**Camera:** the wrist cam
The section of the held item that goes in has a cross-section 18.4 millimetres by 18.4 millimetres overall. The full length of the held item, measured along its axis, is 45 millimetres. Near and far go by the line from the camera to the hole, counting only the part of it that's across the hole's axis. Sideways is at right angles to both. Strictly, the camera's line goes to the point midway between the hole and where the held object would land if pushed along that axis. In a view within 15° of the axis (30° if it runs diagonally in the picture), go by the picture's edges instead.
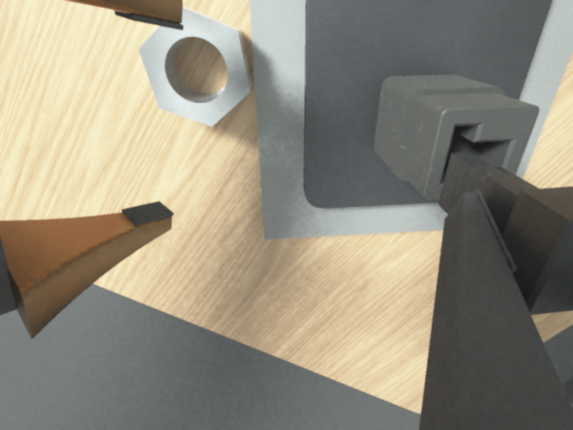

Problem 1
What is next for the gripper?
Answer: Swing the held item's rear end 3° toward the camera, pivoting on its tip. Shift the held item 7 mm up in the image and 1 mm away from the camera. Then guide it straight in.
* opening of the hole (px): (478, 156)
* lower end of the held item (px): (471, 178)
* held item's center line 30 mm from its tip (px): (543, 229)
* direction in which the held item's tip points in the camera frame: [-0.12, -0.51, 0.85]
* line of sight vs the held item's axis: 43°
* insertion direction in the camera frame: [-0.07, -0.51, 0.86]
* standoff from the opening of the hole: 6 mm
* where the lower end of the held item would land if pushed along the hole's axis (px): (462, 171)
